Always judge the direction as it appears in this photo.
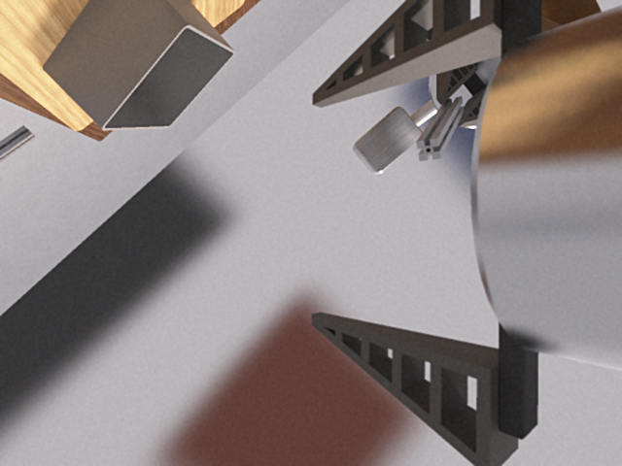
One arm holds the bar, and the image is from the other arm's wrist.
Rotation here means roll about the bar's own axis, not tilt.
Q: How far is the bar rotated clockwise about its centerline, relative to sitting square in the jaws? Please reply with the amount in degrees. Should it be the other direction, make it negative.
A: 30
